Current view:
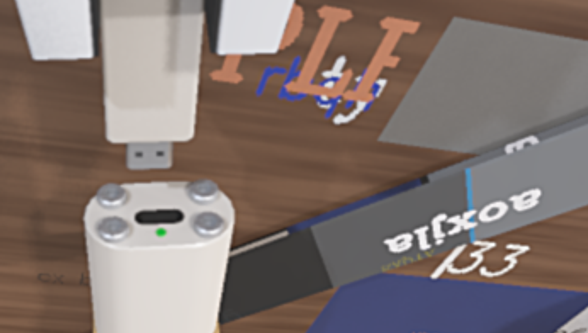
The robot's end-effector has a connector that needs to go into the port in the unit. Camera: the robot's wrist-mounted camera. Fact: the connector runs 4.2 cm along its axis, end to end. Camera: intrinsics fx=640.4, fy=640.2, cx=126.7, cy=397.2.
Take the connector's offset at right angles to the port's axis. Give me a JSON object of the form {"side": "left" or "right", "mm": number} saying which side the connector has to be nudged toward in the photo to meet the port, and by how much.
{"side": "right", "mm": 2.2}

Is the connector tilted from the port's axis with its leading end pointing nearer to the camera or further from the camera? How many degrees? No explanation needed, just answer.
0°

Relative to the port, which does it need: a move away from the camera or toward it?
toward

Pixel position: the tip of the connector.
(148,164)

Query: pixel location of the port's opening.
(159,216)

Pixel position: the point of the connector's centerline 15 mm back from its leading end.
(150,88)

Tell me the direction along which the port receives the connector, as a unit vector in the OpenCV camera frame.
[0.02, 0.49, 0.87]

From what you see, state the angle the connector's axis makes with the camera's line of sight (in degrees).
49

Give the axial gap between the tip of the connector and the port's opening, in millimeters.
10.7

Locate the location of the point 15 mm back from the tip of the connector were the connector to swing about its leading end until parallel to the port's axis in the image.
(150,88)

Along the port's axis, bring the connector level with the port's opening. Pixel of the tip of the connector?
(148,209)
